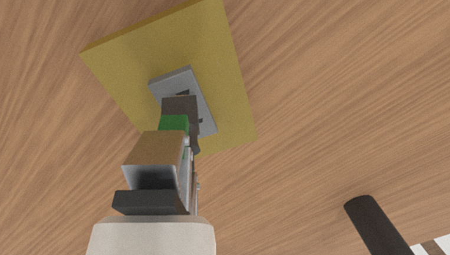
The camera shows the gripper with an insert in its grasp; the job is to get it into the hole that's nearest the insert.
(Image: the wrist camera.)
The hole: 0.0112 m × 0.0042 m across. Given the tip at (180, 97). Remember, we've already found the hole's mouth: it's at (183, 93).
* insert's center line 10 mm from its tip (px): (180, 108)
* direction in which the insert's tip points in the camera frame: [-0.09, -0.85, 0.52]
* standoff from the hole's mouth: 3.4 mm
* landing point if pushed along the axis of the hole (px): (180, 94)
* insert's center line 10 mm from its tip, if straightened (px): (180, 105)
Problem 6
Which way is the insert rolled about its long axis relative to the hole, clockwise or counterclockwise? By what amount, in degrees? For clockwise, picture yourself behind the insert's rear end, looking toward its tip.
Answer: 16° clockwise
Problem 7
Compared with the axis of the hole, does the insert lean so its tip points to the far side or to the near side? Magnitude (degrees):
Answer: 15° to the near side
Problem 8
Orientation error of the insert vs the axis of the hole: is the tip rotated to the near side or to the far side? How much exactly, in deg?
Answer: 15° to the near side
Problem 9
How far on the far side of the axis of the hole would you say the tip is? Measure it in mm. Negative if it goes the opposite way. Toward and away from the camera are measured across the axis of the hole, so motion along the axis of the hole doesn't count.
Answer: +0.8
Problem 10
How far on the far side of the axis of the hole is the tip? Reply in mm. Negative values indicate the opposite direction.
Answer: +0.8
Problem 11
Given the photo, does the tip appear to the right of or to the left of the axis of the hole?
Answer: left
